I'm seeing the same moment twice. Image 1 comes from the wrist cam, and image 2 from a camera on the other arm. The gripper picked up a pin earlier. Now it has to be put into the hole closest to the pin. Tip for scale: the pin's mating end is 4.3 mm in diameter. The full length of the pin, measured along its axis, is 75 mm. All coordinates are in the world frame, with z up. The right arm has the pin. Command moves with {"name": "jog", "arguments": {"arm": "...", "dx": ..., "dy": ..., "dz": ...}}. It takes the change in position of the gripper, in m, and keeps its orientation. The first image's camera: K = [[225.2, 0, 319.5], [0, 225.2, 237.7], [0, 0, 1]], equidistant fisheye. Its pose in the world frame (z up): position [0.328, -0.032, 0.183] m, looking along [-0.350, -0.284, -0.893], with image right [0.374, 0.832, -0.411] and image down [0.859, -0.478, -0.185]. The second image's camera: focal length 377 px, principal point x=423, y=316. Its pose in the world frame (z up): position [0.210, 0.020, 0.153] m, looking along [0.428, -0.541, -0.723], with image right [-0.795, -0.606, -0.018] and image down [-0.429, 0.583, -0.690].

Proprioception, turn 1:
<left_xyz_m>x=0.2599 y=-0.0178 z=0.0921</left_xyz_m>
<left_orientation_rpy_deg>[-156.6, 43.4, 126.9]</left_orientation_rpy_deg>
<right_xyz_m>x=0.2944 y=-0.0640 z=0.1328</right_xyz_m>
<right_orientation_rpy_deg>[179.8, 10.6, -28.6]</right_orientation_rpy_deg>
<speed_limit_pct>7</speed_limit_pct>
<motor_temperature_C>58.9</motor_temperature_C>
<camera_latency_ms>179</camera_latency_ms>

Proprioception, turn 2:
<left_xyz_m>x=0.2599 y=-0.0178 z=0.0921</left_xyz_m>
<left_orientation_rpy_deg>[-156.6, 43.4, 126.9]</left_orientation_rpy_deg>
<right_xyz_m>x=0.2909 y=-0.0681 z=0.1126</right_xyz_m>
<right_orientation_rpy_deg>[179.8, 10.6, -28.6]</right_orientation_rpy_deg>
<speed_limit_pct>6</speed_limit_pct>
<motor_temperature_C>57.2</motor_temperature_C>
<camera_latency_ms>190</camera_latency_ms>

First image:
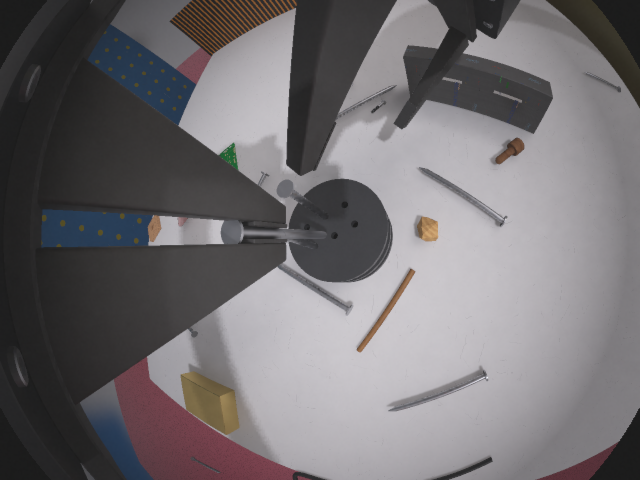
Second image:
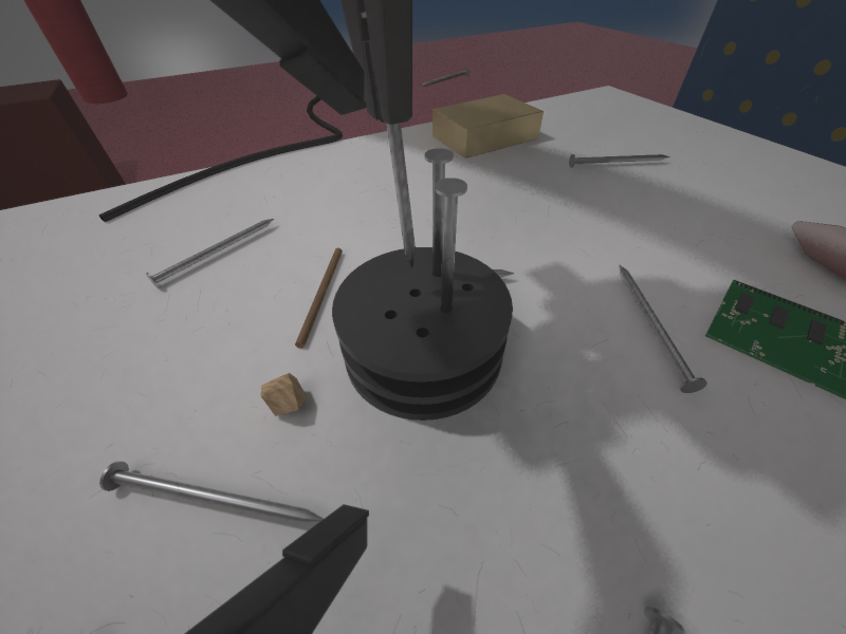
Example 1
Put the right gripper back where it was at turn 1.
{"name": "jog", "arguments": {"arm": "right", "dx": 0.0035, "dy": 0.0041, "dz": 0.0202}}
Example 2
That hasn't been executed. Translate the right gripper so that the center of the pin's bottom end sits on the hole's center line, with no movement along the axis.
{"name": "jog", "arguments": {"arm": "right", "dx": -0.0018, "dy": 0.0010, "dz": 0.0000}}
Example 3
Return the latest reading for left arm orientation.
[-156.6, 43.4, 126.9]
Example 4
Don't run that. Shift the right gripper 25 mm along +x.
{"name": "jog", "arguments": {"arm": "right", "dx": 0.0250, "dy": 0.0000, "dz": 0.0000}}
